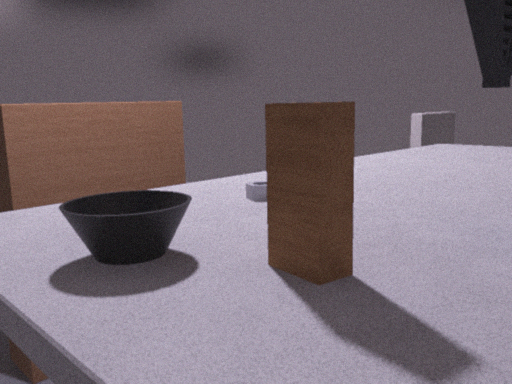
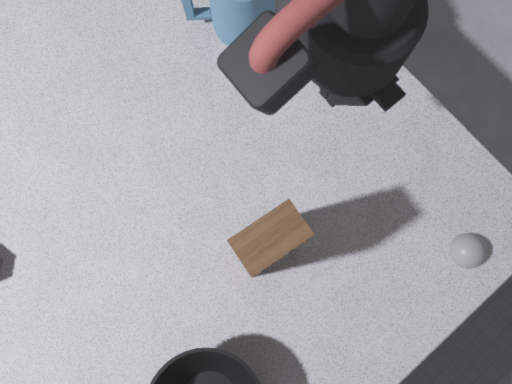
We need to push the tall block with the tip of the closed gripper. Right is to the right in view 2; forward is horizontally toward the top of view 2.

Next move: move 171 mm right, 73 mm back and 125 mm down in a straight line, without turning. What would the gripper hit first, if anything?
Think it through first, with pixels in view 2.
Path of the gripper's tip: (330, 96) to (478, 206)
Height above the table: 137 mm to 11 mm
Nothing is in the way.
Answer: Nothing
